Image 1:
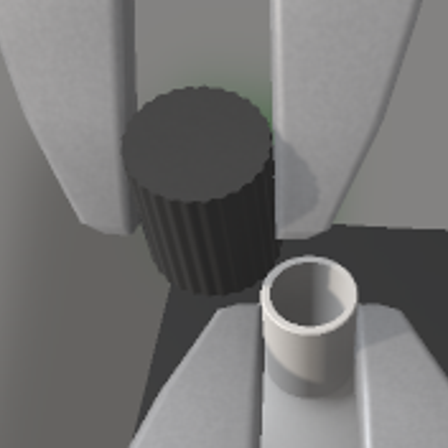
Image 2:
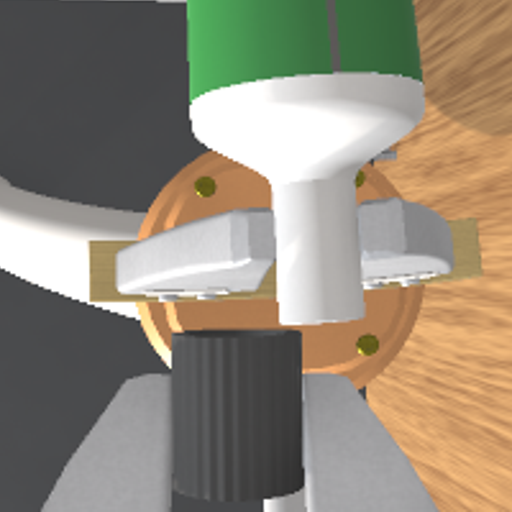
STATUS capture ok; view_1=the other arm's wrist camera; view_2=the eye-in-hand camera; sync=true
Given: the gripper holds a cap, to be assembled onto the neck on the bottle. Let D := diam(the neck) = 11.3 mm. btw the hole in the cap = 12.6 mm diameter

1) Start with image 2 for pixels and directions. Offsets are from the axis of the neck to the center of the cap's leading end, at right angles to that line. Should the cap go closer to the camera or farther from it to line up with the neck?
Farther

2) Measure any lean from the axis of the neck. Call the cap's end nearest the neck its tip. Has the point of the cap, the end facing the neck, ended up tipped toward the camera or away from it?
Toward the camera

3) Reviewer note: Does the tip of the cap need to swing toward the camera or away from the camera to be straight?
The tip needs to swing 2° away from the camera.

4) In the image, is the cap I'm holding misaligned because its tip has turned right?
Yes

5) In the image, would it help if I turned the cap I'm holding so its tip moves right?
No

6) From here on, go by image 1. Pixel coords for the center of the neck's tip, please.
[309, 293]

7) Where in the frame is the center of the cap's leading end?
[215, 240]

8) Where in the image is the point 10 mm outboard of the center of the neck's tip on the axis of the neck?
[310, 249]

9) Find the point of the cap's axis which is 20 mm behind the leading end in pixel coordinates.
[196, 145]

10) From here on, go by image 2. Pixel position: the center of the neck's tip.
[322, 321]

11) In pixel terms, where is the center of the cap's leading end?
[236, 333]

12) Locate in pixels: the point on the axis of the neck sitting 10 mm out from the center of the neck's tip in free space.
[326, 392]

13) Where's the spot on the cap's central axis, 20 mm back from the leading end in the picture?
[238, 481]

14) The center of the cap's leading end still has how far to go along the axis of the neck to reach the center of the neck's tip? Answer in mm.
1 mm

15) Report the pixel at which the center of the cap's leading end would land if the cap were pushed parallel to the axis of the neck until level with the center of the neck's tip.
[236, 328]

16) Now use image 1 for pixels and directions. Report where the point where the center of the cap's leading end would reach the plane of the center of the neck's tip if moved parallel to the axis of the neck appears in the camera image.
[216, 243]

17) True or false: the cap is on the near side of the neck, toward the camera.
False

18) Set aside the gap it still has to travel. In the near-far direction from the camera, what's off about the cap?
It's too far from the camera.
